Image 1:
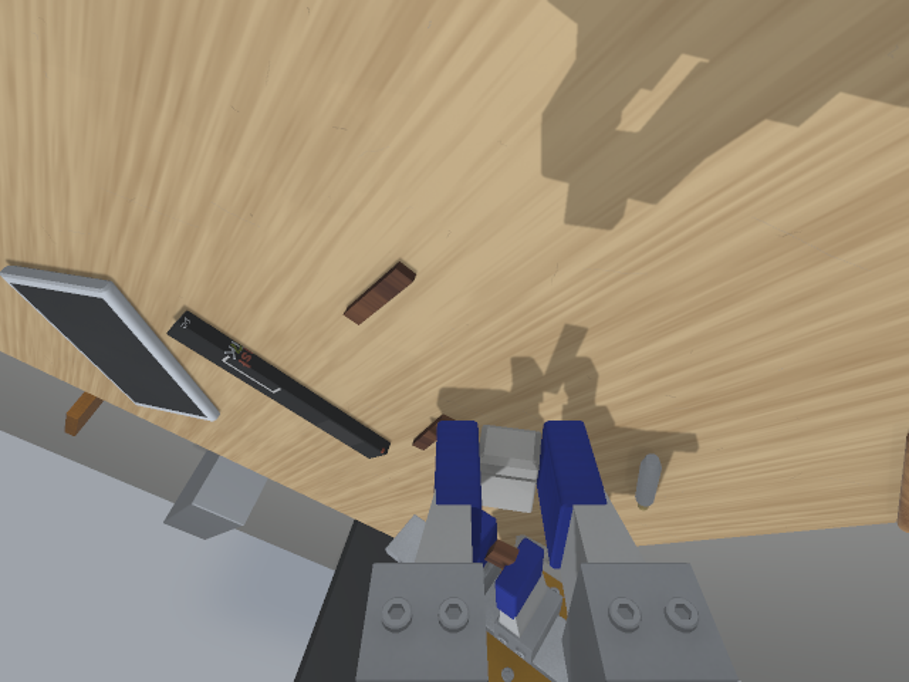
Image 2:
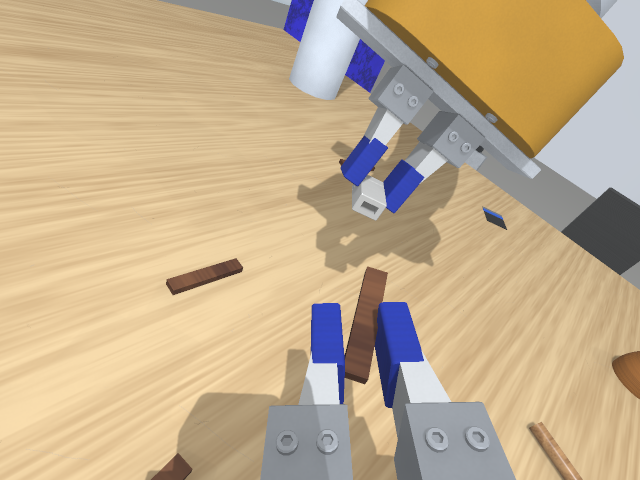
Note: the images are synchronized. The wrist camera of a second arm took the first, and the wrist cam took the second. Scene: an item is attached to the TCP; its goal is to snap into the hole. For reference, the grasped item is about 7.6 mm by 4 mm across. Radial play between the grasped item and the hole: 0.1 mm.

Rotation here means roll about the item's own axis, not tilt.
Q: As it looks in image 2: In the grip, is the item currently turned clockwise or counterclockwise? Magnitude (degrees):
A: clockwise, 9°
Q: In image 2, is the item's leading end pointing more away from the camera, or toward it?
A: away
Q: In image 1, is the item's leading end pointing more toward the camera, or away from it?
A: toward
